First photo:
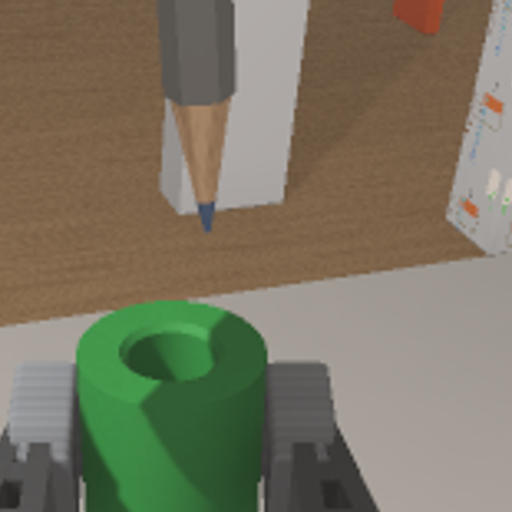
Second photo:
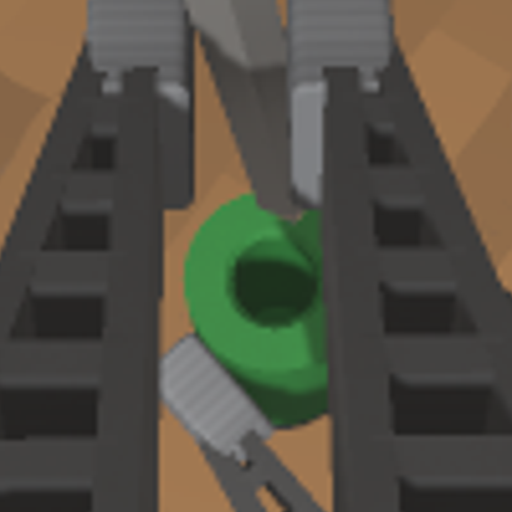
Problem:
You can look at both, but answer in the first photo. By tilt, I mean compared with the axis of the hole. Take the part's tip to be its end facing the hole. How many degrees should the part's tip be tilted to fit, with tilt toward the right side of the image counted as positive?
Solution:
-3.8°

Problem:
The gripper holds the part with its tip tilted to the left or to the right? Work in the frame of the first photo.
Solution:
The tip is tilted to the right.

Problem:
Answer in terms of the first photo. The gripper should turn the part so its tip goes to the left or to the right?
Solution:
So the tip goes to the left.

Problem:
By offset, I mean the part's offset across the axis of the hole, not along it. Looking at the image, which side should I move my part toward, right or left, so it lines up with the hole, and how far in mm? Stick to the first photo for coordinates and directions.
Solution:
Left, 4 mm
